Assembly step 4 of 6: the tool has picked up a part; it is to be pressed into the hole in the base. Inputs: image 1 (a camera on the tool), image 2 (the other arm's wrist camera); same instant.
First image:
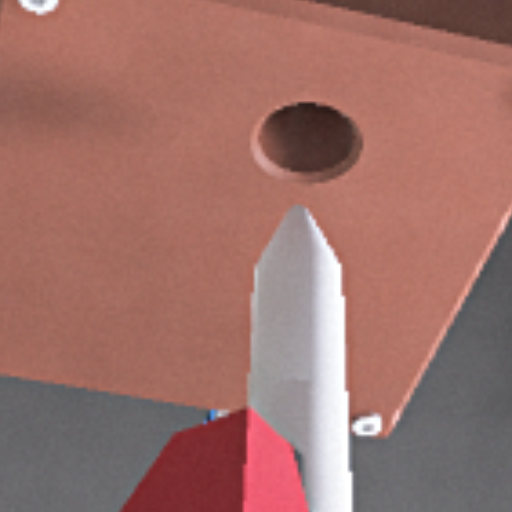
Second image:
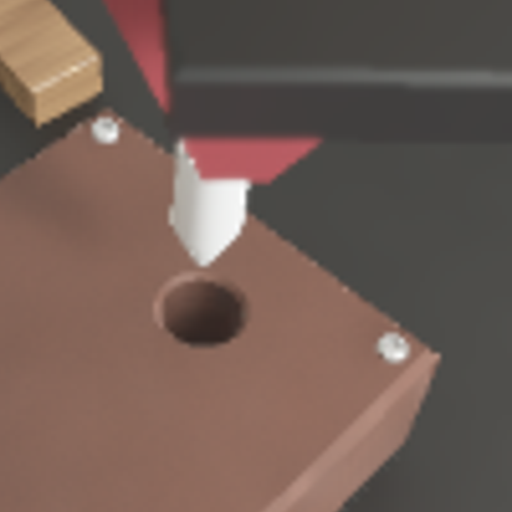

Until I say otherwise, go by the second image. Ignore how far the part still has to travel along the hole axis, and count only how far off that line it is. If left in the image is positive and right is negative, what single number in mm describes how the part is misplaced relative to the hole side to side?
+0.8 mm
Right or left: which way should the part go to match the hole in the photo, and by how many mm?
Right, 0.8 mm
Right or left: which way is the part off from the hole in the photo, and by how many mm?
Left, 0.8 mm
